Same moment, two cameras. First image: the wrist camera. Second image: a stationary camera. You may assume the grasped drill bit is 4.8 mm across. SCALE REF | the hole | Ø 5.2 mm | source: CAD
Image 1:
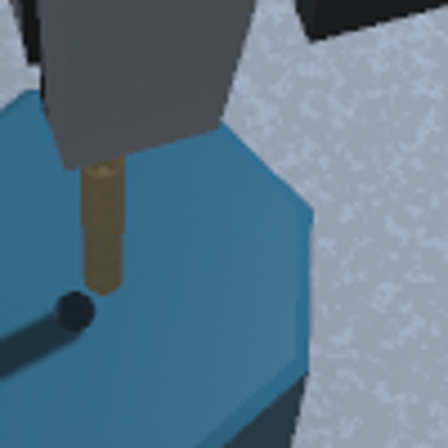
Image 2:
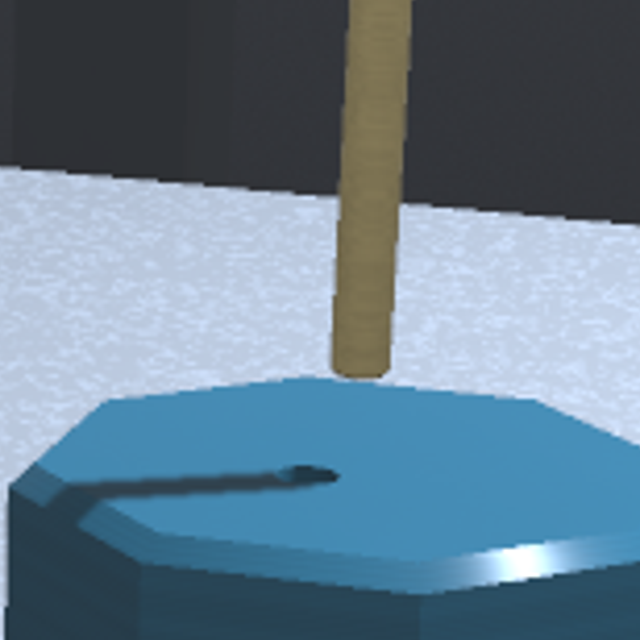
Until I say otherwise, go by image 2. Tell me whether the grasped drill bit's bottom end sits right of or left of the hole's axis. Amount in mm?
Right, 4 mm
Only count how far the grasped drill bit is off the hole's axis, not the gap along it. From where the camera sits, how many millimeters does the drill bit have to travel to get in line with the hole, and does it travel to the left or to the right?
4 mm, to the left
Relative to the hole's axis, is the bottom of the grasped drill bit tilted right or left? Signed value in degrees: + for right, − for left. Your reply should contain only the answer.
-1
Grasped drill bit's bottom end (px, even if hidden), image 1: (103, 278)
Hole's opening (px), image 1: (74, 311)
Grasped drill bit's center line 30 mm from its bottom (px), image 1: (102, 165)
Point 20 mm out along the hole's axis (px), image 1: (70, 244)
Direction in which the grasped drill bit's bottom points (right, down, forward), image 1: [0.00, 0.30, 0.95]
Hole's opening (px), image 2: (307, 475)
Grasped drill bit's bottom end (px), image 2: (359, 373)
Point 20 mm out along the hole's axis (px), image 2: (318, 231)
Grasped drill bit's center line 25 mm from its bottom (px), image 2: (377, 62)
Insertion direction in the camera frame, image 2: [-0.04, 0.94, 0.32]
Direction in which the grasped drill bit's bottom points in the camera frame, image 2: [-0.05, 0.94, 0.32]
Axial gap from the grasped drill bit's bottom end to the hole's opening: 9 mm
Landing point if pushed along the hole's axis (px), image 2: (354, 476)
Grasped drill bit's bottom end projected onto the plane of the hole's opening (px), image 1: (104, 305)
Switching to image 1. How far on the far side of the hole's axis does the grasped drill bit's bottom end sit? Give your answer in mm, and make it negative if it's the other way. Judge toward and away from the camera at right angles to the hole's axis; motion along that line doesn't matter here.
+1
